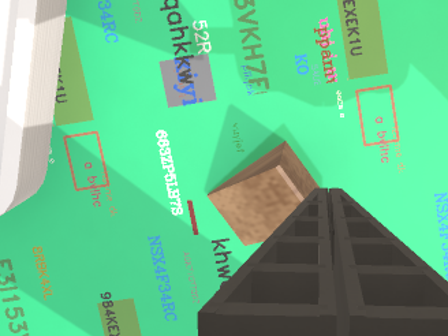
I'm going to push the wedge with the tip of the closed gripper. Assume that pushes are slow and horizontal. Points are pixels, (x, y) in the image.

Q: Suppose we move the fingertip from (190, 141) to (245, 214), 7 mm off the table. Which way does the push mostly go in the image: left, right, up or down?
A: down

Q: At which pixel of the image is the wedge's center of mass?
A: (273, 195)

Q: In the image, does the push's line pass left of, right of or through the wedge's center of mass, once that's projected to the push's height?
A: Left of it

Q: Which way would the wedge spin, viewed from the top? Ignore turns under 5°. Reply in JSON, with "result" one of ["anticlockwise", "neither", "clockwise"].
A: {"result": "anticlockwise"}
